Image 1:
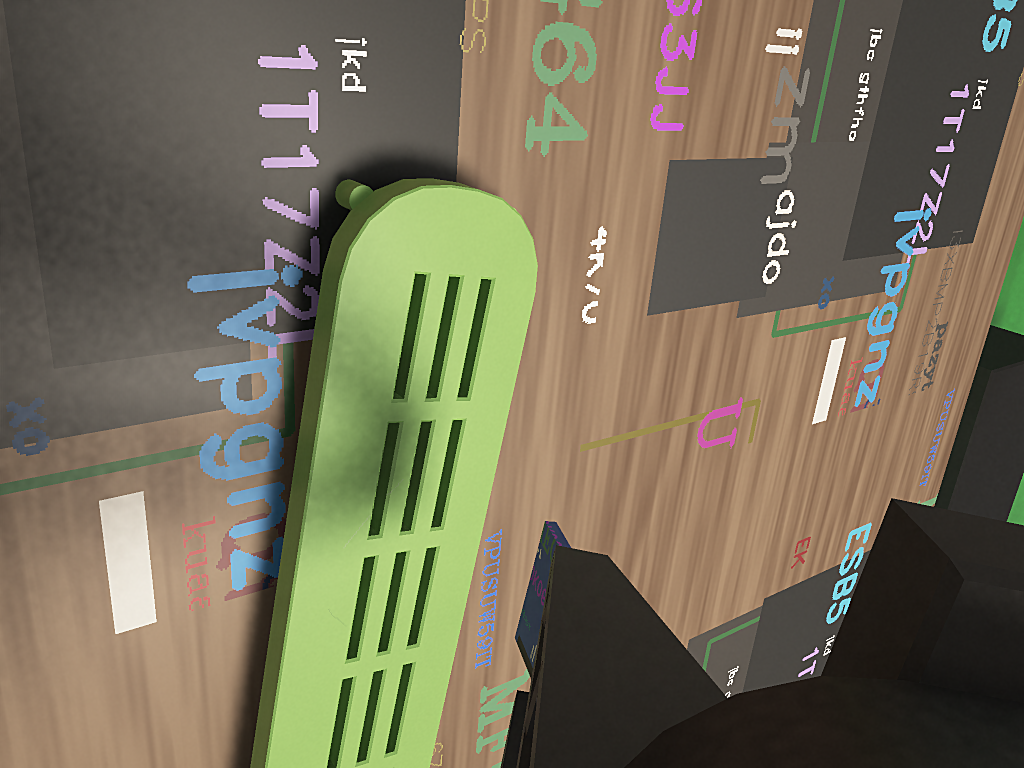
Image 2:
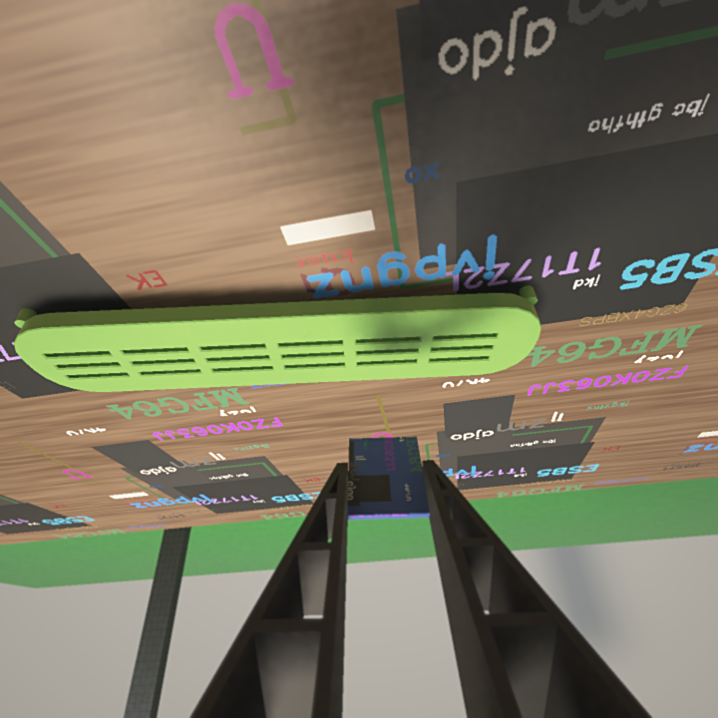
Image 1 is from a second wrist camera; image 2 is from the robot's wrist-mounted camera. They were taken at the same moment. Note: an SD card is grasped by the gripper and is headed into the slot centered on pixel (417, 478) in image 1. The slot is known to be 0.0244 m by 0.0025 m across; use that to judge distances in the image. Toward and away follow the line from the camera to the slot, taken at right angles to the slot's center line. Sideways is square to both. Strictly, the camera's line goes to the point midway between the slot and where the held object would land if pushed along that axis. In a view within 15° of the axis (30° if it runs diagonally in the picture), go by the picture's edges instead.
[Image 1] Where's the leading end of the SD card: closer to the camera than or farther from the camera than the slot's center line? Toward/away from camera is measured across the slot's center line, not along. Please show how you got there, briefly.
Image 1: leading end at (534, 580), slot at (417, 478)
Image 2: leading end at (382, 439), slot at (387, 352)
Let g be the gap along the axis, d the offset away from image 1's camera, and s the offset downward in image 1
s ≈ 0.0 mm
In image 1 it looks 27.5 mm out along the axis: 0.66 g + 0.75 d = 27.5
In image 2 it looks -4.6 mm across the axis (right is positive): -0.68 d - 0.73 s = -4.6
Solving: g = 34.0 mm, d = 6.8 mm
Final answer: Farther
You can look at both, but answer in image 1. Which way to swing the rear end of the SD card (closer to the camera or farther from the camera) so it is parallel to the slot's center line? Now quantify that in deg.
17° farther
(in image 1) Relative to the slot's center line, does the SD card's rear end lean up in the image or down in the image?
Down
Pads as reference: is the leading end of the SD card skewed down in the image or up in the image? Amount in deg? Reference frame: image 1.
0°
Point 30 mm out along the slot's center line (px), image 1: (502, 552)
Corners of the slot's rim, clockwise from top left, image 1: (422, 422), (433, 422), (412, 531), (401, 533)
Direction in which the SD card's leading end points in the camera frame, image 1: [-0.24, -0.36, 0.90]
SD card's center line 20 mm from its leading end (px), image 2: (386, 484)
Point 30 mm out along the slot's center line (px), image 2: (394, 421)
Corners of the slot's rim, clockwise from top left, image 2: (356, 351), (419, 349), (418, 352), (356, 355)
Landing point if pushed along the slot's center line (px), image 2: (376, 360)
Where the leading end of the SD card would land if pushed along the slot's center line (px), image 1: (436, 495)
